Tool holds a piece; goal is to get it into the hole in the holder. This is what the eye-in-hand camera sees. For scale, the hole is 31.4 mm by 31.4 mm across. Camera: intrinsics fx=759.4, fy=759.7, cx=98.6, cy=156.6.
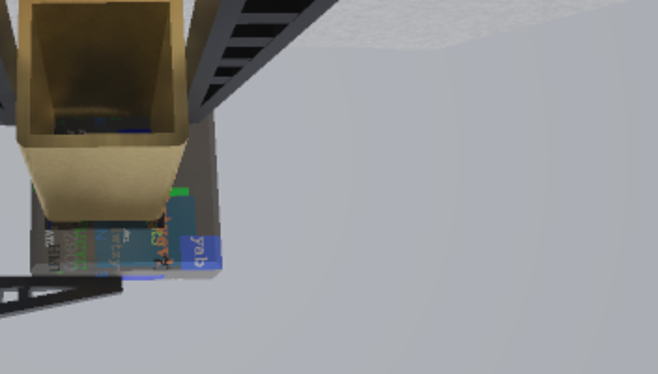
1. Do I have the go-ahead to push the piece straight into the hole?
Yes. It's lined up and straight, so push it straight in.
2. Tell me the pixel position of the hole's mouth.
x=104, y=171
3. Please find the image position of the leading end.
x=103, y=163
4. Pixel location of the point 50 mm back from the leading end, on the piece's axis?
x=101, y=94
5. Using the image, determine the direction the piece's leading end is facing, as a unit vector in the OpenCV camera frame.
[0.01, 0.28, 0.96]
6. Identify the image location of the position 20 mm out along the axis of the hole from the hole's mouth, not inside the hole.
x=103, y=149
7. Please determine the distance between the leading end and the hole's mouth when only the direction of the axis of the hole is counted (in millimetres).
7.5 mm
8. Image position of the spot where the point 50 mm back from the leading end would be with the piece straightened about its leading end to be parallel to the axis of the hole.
x=102, y=94
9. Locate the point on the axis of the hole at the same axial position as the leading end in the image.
x=103, y=163
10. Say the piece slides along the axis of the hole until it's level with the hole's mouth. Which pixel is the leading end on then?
x=103, y=171
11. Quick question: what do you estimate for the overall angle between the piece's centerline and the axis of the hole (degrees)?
0 deg
